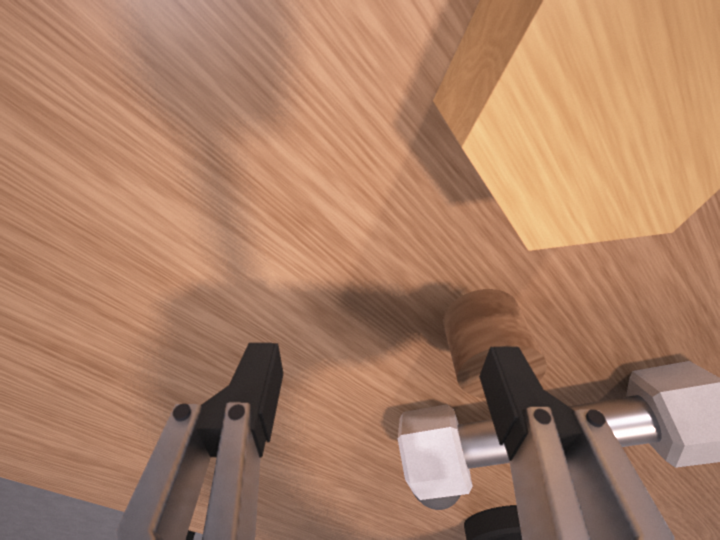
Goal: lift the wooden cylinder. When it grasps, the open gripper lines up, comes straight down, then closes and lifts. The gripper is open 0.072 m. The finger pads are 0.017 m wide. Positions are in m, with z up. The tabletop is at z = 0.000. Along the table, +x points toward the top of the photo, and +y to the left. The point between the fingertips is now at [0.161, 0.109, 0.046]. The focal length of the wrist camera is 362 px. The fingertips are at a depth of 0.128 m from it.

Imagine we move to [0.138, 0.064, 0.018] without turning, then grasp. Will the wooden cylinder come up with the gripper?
Yes
